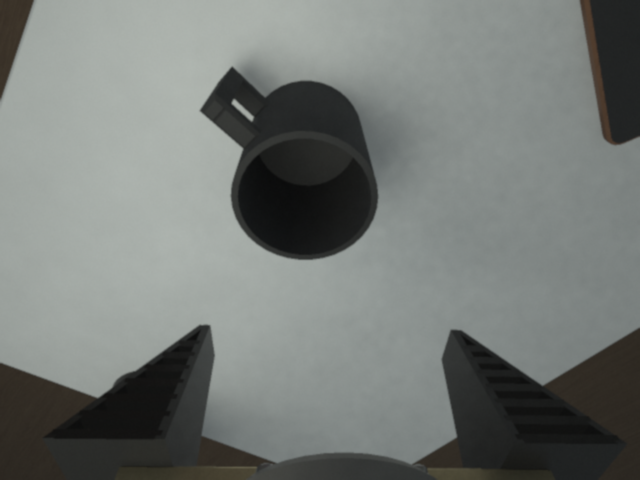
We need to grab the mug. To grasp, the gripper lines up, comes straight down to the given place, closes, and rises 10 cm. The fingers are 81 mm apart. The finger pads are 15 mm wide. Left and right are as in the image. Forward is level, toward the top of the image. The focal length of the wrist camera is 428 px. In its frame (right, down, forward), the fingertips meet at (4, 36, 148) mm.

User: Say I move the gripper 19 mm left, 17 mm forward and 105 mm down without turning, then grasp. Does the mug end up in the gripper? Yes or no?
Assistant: No

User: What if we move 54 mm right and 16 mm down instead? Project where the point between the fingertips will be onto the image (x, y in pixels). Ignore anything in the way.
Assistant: (471, 309)

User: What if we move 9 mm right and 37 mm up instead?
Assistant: (368, 446)

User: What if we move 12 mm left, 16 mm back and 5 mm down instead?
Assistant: (296, 361)

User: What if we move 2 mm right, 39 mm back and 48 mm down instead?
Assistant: (329, 321)
